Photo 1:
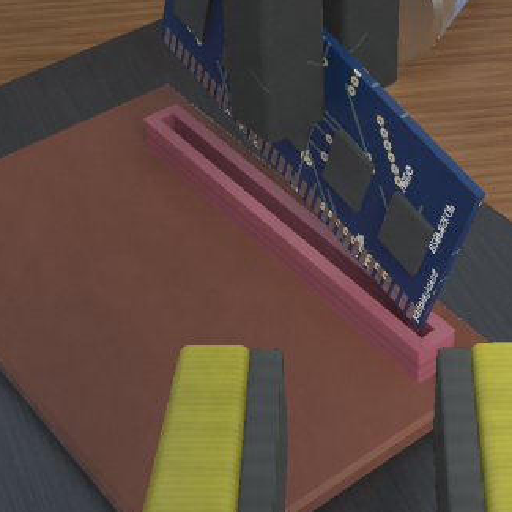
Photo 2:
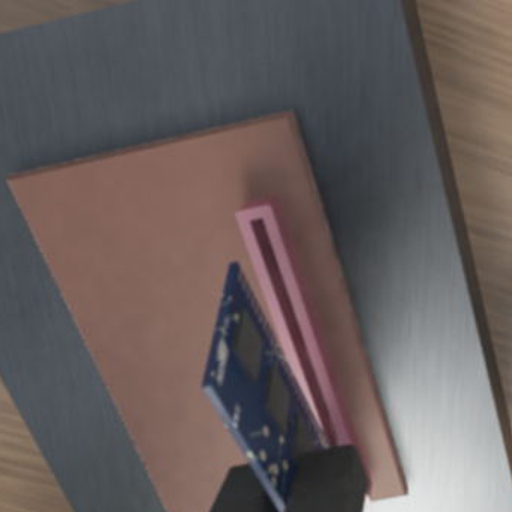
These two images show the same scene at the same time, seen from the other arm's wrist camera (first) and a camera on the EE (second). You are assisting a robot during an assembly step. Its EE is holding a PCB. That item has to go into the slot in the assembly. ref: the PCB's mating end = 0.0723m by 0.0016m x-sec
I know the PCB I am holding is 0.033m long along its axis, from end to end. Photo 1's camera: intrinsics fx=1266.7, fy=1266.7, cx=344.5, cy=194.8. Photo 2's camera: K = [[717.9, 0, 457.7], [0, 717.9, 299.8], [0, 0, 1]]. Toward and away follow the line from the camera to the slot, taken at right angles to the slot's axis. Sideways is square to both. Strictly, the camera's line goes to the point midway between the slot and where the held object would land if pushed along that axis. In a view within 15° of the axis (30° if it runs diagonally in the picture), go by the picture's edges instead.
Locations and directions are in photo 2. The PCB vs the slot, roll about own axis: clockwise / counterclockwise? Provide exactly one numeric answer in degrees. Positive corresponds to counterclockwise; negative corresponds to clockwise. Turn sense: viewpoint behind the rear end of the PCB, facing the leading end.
0
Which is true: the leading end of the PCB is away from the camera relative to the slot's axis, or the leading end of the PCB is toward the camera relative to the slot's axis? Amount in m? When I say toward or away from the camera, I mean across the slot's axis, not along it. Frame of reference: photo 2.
0.000 m
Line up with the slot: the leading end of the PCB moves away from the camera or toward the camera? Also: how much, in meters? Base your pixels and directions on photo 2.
0.000 m
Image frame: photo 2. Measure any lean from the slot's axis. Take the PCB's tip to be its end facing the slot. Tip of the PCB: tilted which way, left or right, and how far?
12° to the left
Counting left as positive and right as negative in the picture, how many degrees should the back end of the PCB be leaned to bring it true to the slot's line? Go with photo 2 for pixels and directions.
12°
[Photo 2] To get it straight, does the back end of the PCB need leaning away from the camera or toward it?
Toward the camera
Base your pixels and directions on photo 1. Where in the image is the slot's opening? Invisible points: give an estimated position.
(284, 214)
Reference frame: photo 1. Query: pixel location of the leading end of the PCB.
(283, 172)
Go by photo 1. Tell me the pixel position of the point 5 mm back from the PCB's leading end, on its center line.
(288, 152)
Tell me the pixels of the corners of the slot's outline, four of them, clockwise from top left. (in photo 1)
(160, 120), (173, 114), (434, 328), (420, 337)
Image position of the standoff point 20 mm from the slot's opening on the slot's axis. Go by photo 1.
(279, 122)
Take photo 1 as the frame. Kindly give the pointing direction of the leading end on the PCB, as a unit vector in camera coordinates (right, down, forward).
[-0.21, 0.63, 0.74]
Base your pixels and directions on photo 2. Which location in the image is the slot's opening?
(308, 371)
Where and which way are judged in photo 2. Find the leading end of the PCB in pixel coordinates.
(300, 393)
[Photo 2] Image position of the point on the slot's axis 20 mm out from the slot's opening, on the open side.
(289, 420)
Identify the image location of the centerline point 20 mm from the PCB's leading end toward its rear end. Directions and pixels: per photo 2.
(295, 467)
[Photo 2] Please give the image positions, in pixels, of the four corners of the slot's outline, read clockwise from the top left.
(249, 221), (262, 218), (358, 496), (346, 498)
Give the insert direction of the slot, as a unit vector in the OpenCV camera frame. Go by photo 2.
[0.00, -0.41, 0.91]
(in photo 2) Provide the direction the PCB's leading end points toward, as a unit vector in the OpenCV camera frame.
[-0.12, -0.61, 0.78]
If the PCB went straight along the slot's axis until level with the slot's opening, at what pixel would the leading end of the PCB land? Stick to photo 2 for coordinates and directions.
(309, 371)
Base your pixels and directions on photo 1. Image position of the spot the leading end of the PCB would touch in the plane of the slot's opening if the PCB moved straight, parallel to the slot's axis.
(285, 214)
